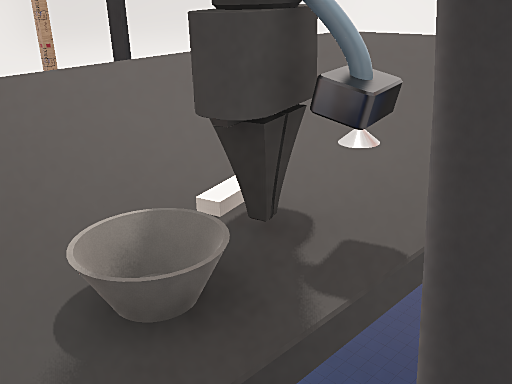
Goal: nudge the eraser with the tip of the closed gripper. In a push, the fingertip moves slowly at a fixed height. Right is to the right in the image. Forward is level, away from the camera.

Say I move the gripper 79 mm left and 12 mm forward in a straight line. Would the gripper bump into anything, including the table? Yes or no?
No
